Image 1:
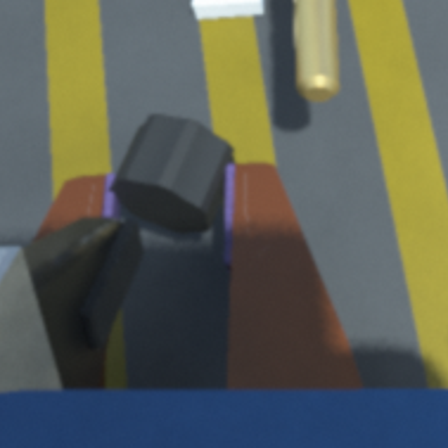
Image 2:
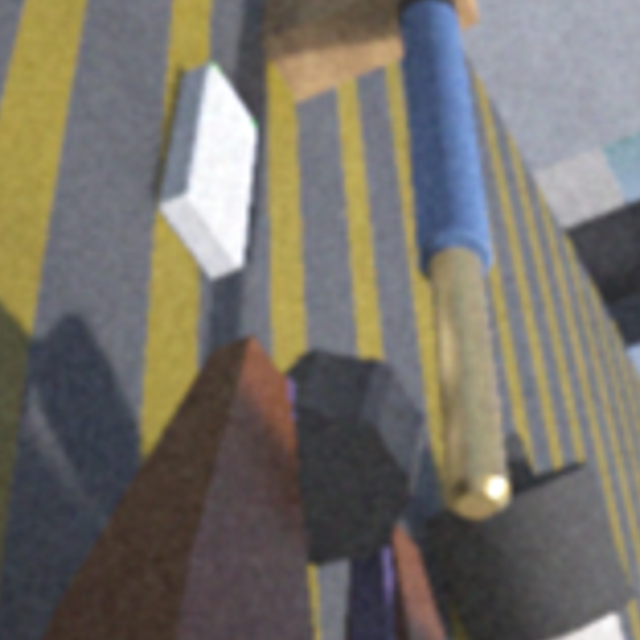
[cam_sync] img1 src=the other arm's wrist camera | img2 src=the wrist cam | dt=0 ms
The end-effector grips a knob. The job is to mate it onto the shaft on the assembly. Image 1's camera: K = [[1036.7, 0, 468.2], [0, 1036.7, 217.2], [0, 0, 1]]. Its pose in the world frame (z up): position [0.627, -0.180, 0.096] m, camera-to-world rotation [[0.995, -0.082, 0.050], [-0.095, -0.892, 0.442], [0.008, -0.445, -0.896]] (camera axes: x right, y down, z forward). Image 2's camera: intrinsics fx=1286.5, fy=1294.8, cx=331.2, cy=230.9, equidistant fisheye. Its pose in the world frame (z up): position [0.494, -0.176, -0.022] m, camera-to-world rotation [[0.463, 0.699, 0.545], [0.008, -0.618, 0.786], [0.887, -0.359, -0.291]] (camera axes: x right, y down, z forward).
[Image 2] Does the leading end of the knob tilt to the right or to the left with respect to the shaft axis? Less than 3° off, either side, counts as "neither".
Right
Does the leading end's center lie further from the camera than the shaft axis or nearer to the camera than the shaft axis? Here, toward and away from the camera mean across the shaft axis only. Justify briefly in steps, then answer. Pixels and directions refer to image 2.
Image 2: leading end at [339, 424], shaft at [478, 504]
Image 1: leading end at [189, 142], shaft at [318, 94]
Let g be the gap along the axis, d the offset away from image 2's camera, and s the offset to the right in image 2
s ≈ -15.8 mm
In image 2 it looks -10.3 mm out along the axis: 0.77 g + 0.63 d + 0.04 s = -10.3
In image 1 it looks -24.0 mm across the axis (right is positive): 0.95 d + 0.3 s = -24.0
Solving: g = 4.0 mm, d = -20.3 mm
So: Nearer
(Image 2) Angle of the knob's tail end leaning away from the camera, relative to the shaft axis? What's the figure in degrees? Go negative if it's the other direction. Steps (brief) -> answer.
Leading end at [339, 424]
10 mm back along its center line: [325, 469]
If it were straight, that would be at [339, 493]
The difference has a component of 20.4 px nearer to the camera
At about 6.26 px/mm, that's 20.4 / 6.26 = 3.3 mm
Its tail end leans asin(3.3 / 10) = 19° that way, so its leading end points further from the camera
So: -19
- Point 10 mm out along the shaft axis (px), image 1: [320, 141]
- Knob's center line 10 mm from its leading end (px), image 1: [169, 188]
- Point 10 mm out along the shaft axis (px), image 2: [483, 569]
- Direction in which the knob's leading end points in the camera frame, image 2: [0.15, -0.33, 0.93]
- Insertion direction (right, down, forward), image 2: [0.01, -0.62, 0.79]
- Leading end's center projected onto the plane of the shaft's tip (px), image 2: [339, 397]
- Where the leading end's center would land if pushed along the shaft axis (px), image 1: [190, 123]
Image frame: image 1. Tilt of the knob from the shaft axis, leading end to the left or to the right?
Right
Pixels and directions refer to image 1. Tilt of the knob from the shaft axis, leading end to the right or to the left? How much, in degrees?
20° right
